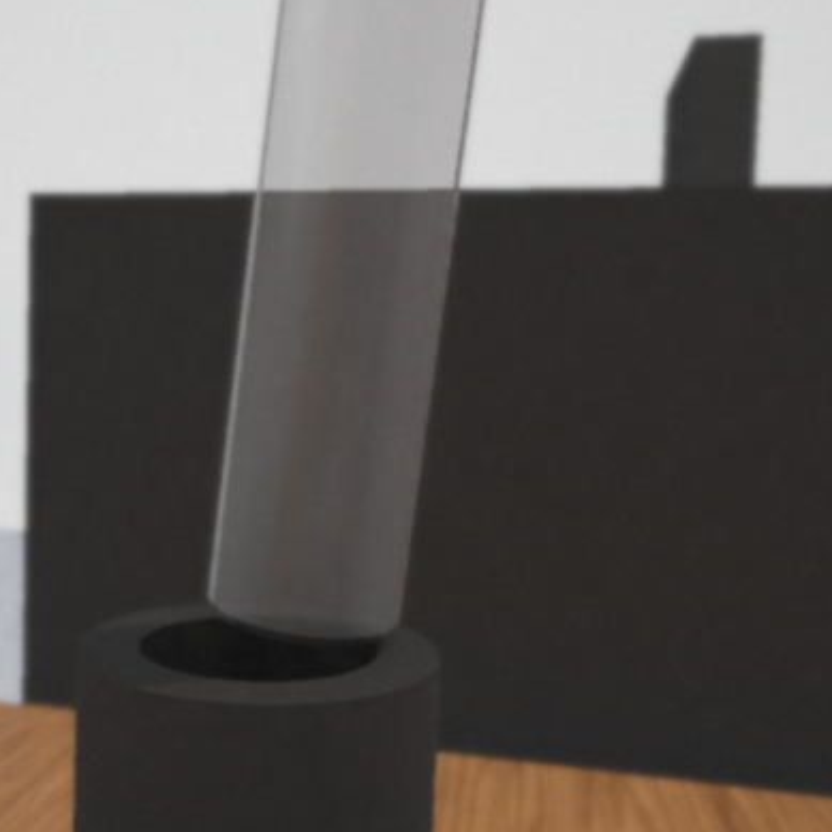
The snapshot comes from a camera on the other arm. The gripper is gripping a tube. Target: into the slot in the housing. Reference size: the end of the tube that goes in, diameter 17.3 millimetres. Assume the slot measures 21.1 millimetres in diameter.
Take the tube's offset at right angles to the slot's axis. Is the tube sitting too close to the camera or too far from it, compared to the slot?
Too far

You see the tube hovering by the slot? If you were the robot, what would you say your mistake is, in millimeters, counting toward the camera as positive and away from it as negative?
-3.0 mm

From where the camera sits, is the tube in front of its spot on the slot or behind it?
behind

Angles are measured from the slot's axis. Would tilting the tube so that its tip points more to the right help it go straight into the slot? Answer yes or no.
yes

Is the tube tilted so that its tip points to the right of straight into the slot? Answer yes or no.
no

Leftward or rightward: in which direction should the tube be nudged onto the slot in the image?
Leftward

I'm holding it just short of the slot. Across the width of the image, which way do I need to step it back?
To the left.

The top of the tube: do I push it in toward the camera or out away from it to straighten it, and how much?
Out away from the camera, 3 degrees

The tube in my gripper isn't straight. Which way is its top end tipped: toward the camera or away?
Toward the camera.

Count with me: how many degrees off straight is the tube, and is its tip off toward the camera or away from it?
3 degrees, away from the camera.
